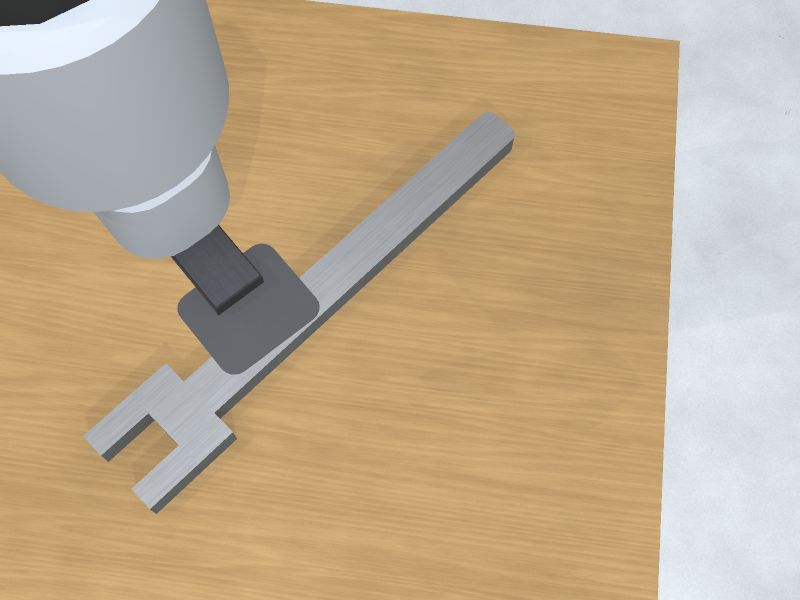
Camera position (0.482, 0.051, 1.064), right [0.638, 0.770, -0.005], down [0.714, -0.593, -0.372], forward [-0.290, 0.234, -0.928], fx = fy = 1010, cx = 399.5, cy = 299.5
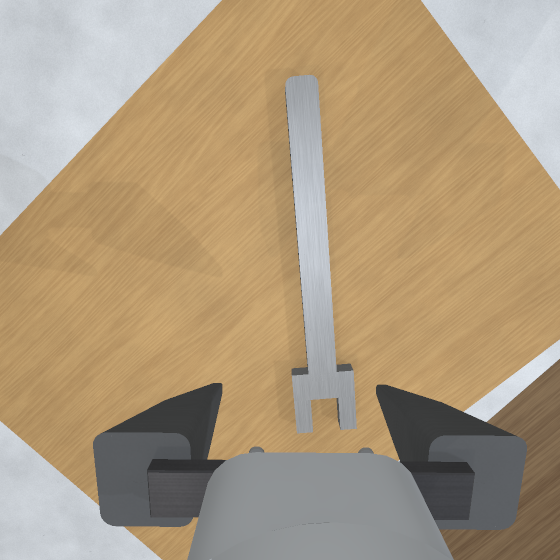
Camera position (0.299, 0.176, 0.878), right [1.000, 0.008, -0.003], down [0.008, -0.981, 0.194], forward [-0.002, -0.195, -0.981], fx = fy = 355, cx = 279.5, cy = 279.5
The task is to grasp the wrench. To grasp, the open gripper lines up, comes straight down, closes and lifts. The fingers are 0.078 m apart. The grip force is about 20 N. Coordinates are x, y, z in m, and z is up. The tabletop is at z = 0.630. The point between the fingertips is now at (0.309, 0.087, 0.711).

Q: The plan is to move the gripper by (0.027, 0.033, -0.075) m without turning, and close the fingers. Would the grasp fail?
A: No.

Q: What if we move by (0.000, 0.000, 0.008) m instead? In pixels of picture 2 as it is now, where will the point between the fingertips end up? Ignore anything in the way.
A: (300, 396)

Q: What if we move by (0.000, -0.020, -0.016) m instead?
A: (297, 407)
